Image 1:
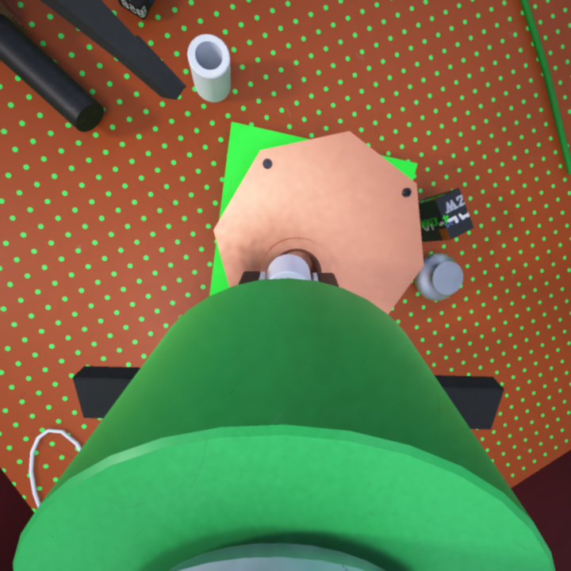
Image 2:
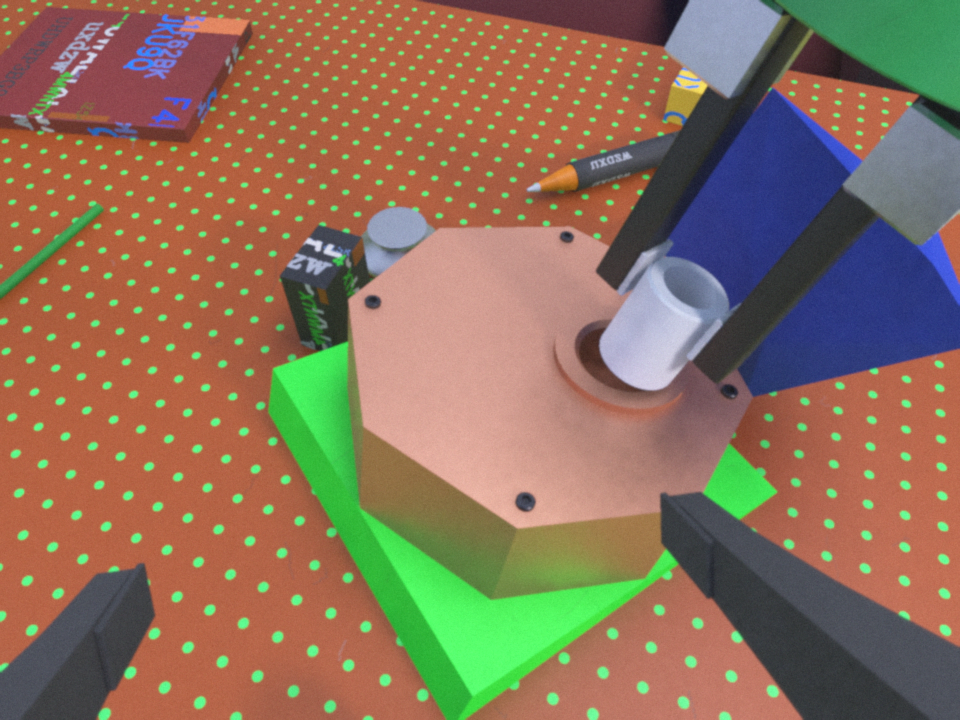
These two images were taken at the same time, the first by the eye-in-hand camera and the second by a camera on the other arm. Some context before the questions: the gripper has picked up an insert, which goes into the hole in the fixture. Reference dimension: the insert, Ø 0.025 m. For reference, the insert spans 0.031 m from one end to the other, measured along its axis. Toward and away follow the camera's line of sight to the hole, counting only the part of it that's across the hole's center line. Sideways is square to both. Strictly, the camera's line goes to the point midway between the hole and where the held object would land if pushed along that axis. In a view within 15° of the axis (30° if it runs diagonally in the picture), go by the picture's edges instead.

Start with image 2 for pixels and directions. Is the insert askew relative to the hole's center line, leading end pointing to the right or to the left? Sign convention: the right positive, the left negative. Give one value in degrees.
-9.7

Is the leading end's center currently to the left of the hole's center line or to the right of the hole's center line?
Right

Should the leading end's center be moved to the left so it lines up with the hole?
Yes

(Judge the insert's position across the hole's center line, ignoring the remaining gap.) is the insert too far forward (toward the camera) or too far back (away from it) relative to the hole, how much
too far forward, 2 mm

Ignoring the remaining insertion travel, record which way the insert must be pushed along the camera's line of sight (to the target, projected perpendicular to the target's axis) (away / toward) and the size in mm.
Away, 2 mm
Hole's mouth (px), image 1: (296, 274)
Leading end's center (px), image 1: (288, 275)
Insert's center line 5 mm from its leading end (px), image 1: (288, 277)
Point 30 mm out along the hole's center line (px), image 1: (305, 287)
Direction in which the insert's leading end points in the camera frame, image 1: [0.02, -0.36, 0.93]
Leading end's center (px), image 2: (636, 357)
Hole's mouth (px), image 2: (622, 354)
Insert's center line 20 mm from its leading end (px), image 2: (669, 314)
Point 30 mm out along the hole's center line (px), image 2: (653, 283)
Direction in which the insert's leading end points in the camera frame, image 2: [-0.31, 0.62, 0.72]
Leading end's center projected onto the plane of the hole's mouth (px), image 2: (633, 364)
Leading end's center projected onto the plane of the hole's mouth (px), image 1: (287, 273)

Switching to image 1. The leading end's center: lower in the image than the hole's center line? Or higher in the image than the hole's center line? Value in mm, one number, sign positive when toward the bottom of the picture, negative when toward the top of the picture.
-1

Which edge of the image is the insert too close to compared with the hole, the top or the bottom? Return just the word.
top
